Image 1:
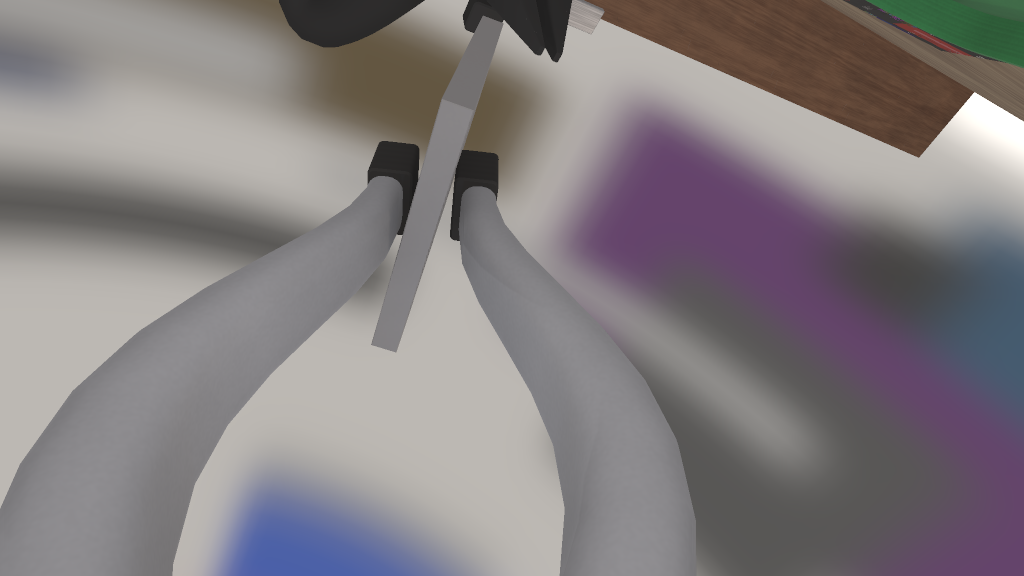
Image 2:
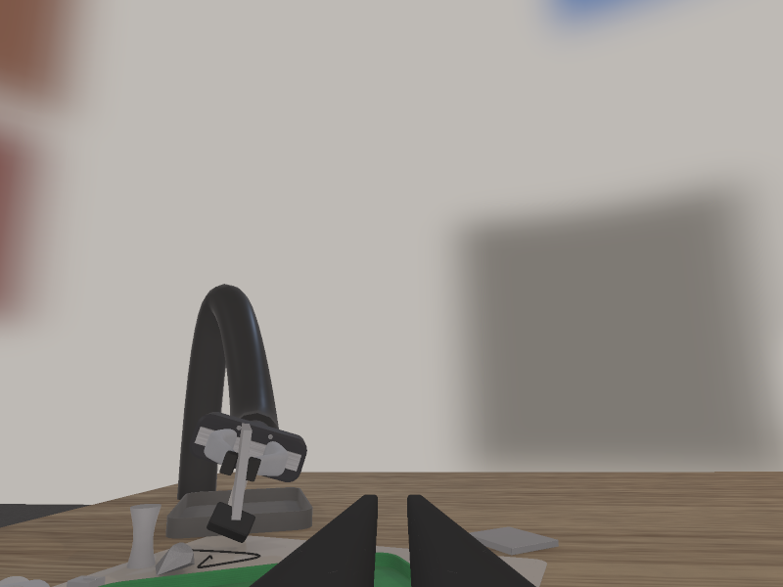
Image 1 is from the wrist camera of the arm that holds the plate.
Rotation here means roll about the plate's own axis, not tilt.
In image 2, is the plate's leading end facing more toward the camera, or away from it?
toward

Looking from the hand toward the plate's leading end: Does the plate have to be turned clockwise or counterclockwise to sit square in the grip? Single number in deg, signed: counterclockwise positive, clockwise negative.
11.9

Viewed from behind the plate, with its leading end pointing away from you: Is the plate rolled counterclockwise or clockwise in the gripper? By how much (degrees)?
11.9° clockwise
